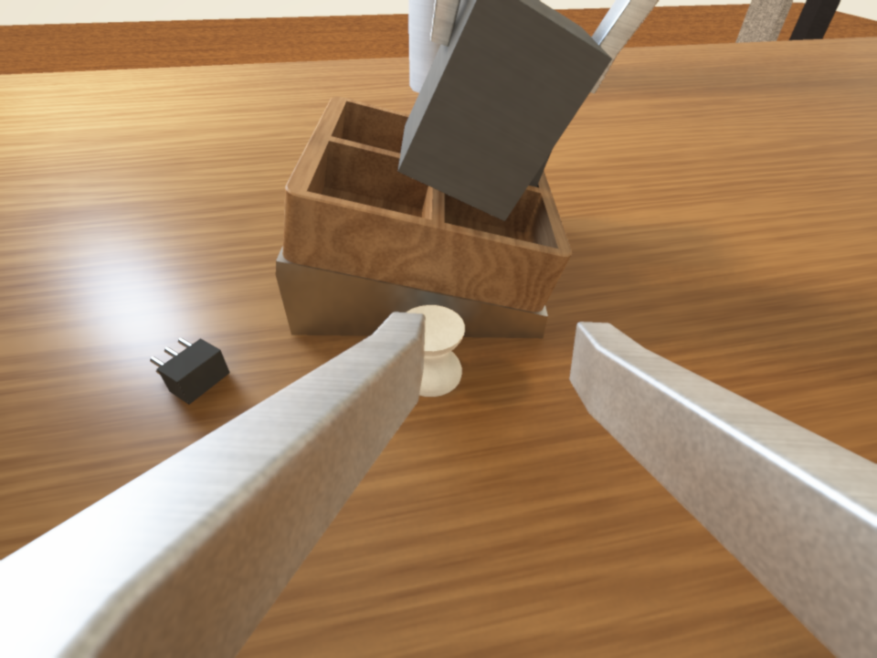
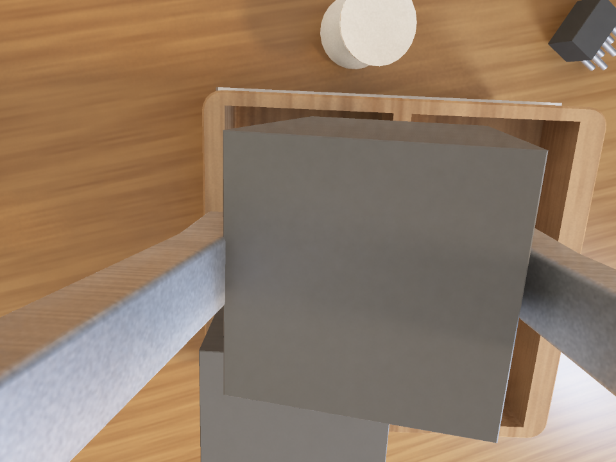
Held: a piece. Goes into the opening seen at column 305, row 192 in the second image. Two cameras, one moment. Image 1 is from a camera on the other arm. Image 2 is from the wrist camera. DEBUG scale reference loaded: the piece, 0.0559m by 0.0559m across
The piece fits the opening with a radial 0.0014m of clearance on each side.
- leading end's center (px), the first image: x=452, y=171
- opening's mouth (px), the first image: x=497, y=206
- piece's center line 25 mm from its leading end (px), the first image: x=476, y=126
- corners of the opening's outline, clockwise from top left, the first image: x=444, y=169, x=541, y=193, x=558, y=248, x=444, y=222
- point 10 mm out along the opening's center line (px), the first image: x=503, y=189
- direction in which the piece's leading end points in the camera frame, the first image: [-0.44, 0.66, 0.61]
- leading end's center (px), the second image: x=389, y=205
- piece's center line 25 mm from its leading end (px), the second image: x=383, y=222
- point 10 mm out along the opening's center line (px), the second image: x=305, y=198
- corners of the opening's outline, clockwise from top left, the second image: x=224, y=105, x=393, y=113, x=379, y=272, x=224, y=265
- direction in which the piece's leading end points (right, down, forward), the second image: [0.22, -0.25, 0.94]
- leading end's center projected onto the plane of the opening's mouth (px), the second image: x=383, y=197
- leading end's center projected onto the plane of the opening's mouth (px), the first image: x=445, y=193
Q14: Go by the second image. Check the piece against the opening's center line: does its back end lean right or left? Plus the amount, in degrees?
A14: 12 degrees left
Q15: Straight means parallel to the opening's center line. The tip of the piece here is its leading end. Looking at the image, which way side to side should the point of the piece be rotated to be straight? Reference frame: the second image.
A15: Left
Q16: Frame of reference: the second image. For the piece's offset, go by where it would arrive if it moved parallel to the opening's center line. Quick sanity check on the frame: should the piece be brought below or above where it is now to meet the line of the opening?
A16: Above
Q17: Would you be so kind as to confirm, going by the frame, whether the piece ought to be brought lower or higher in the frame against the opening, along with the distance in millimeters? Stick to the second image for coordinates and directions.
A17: Higher, 1.9 mm
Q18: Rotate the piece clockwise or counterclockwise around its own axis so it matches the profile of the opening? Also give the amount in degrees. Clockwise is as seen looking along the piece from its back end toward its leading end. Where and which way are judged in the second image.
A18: 0 degrees
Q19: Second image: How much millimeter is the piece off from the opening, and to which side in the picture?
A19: 28.5 mm to the right
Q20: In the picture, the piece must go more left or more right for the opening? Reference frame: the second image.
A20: More left
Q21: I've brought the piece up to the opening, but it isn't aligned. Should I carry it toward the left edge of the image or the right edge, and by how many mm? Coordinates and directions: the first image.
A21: The right edge, 28.1 mm
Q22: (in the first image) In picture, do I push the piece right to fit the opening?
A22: Yes
